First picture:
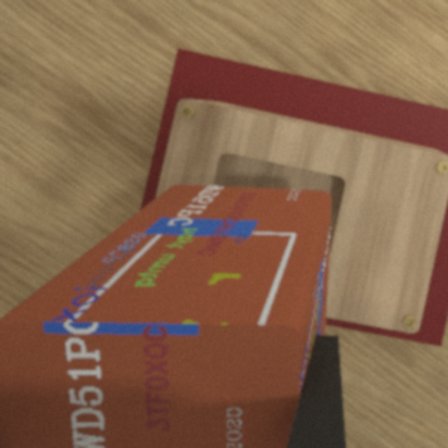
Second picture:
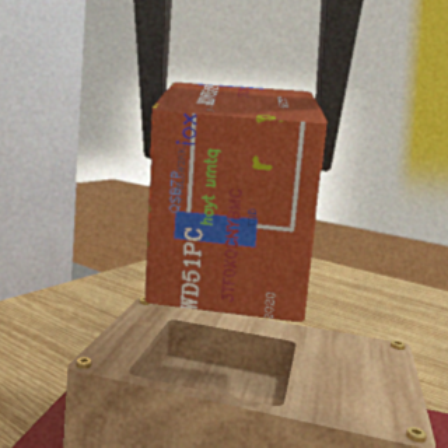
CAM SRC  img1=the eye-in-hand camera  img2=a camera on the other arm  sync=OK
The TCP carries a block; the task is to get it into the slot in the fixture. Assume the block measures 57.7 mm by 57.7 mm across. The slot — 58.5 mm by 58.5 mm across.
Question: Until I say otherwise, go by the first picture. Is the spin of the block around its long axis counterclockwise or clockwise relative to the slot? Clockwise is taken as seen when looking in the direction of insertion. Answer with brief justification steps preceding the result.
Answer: Across its leading end, its midline runs from x=169, y=259 to x=328, y=263
Matched to the slot, that would run from x=170, y=247 to x=327, y=274
So it's rolled about 9° counterclockwise
So: counterclockwise
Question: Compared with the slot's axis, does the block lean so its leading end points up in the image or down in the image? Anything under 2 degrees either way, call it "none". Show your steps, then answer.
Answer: Leading end at x=250, y=261
50 mm back along its center line: x=196, y=366
If it were straight, that would be at x=193, y=332
The difference has a component of 36.8 px down in the image
At about 3.98 px/mm, that's 36.8 / 3.98 = 9.2 mm
Its rear end leans asin(9.2 / 50) = 11° that way, so its leading end points up in the image
So: up
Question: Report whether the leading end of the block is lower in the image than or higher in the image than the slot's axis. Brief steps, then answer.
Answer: Leading end at x=250, y=261, slot at x=269, y=227
Gap along the axis ≈ 35.4 mm
Pushed straight in, it lands at x=272, y=233
Its miss has a component of 6.4 px down in the image
Scale that way ≈ 2.2 px/mm
Offset = 6.4 / 2.2 = 2.9 mm
So: lower
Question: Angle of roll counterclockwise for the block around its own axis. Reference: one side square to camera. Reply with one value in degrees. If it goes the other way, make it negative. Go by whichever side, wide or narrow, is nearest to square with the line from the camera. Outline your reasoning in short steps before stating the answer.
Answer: Across its leading end, its midline runs from x=169, y=259 to x=328, y=263
Square to the camera, that would run from x=176, y=229 to x=320, y=291
So it's rolled about 24° counterclockwise
So: 24
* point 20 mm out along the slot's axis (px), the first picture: x=258, y=240
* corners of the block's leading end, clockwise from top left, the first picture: x=167, y=184, x=332, y=190, x=325, y=331, x=171, y=329
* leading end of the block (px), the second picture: x=226, y=273
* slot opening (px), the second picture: x=218, y=356
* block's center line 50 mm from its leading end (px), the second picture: x=235, y=155
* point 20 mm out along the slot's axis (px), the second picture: x=221, y=308
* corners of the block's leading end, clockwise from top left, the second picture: x=165, y=236, x=294, y=250, x=305, y=323, x=142, y=302
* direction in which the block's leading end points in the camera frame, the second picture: [-0.04, 0.97, 0.23]
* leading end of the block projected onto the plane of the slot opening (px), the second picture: x=221, y=360
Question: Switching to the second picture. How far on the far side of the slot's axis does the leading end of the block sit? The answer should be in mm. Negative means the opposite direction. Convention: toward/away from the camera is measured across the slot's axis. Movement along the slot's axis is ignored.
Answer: -2.8
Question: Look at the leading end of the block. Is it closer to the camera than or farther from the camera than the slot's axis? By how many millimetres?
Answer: closer, 2.8 mm
